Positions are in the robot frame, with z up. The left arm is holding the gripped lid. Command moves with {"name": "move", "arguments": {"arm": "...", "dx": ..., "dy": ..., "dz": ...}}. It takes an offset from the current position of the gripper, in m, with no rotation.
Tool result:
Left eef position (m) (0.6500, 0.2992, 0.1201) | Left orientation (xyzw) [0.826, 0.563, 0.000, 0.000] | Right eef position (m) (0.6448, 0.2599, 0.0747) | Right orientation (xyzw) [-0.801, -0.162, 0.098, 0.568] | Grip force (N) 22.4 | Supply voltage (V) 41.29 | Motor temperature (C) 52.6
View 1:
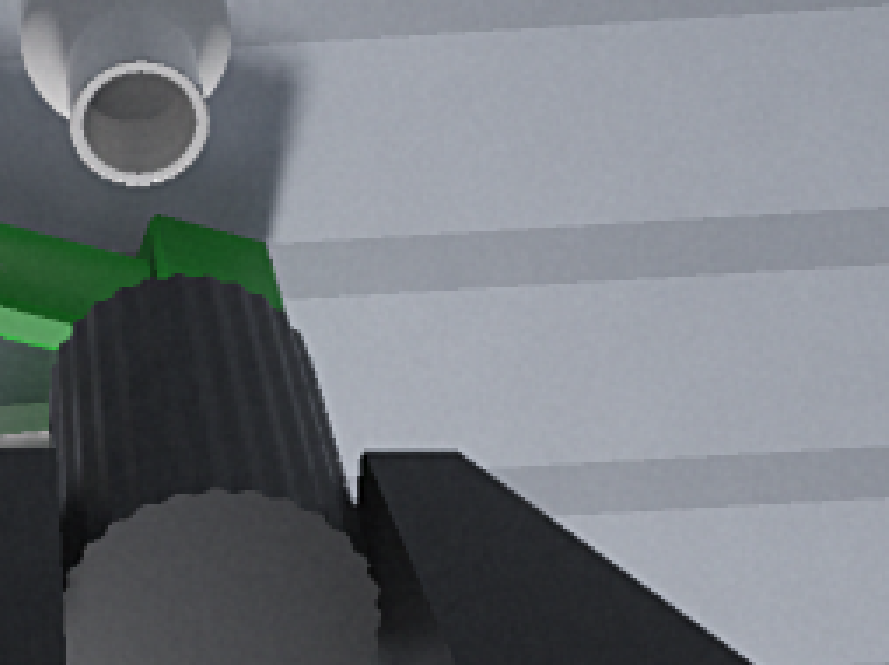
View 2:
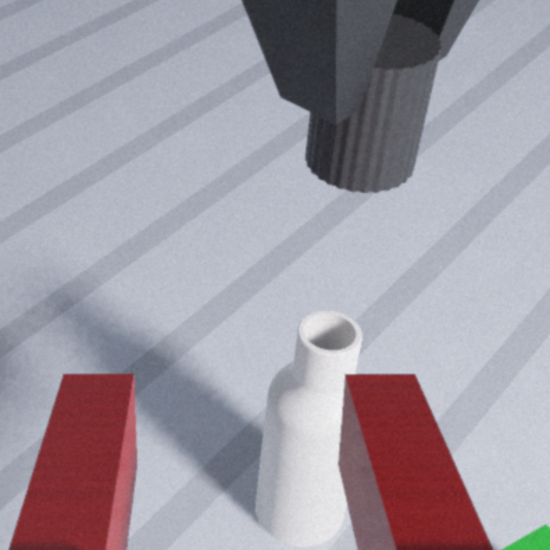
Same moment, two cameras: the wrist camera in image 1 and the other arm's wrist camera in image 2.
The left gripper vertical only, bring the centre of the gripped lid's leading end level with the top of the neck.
{"name": "move", "arguments": {"arm": "left", "dx": 0.0000, "dy": 0.0000, "dz": -0.0417}}
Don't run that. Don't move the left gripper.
{"name": "move", "arguments": {"arm": "left", "dx": 0.0000, "dy": 0.0000, "dz": 0.0000}}
